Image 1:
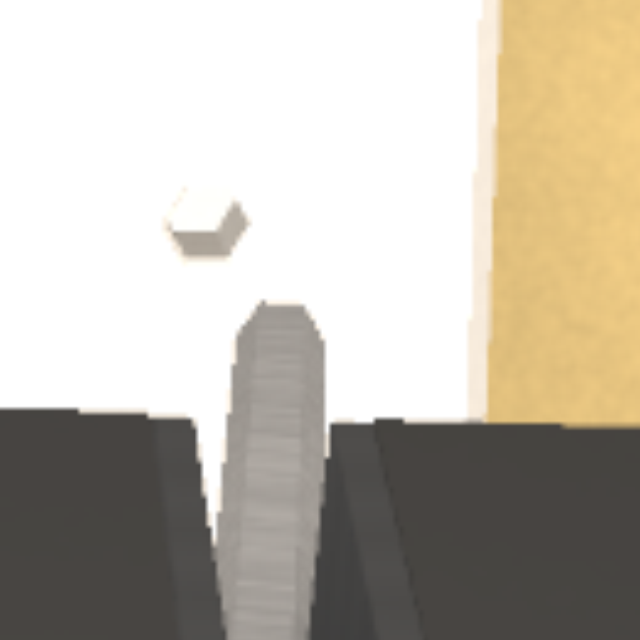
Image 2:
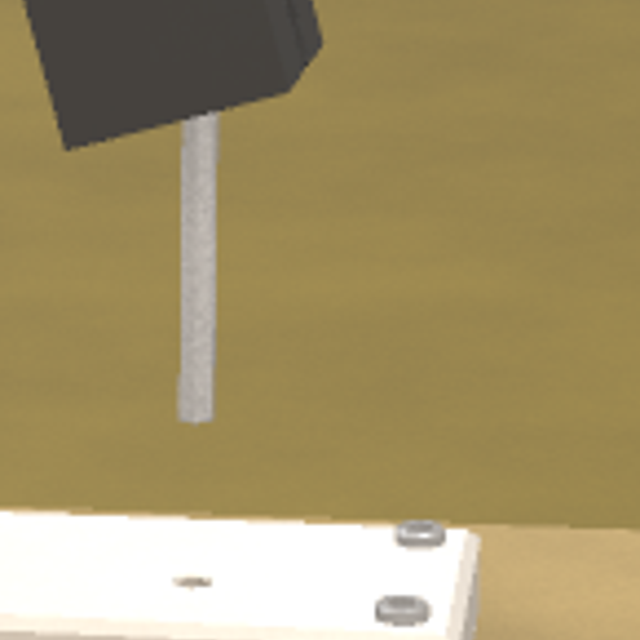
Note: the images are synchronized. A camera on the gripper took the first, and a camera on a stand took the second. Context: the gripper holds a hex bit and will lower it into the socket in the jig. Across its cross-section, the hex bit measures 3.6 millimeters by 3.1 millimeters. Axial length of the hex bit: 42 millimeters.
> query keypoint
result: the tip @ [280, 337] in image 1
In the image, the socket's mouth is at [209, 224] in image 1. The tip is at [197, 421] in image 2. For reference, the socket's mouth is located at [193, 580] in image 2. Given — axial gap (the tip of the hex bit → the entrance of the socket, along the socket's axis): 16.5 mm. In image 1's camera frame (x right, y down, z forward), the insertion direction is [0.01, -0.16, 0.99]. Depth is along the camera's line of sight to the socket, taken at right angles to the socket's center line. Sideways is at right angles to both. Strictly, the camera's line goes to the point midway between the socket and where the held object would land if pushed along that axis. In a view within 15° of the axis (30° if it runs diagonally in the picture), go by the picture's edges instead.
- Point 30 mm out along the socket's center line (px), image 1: [334, 473]
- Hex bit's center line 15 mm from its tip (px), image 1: [272, 483]
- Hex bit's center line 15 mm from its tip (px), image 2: [198, 267]
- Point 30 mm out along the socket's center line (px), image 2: [193, 286]
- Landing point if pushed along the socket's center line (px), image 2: [196, 582]
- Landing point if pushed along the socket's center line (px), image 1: [218, 217]
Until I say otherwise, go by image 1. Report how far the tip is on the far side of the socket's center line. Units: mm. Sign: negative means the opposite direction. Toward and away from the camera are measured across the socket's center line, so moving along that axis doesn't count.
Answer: -0.1
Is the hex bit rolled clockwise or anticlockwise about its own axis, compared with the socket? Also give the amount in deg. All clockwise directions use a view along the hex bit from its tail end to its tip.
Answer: 1.2° clockwise
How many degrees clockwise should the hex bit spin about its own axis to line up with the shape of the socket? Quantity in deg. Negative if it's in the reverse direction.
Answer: -1.2
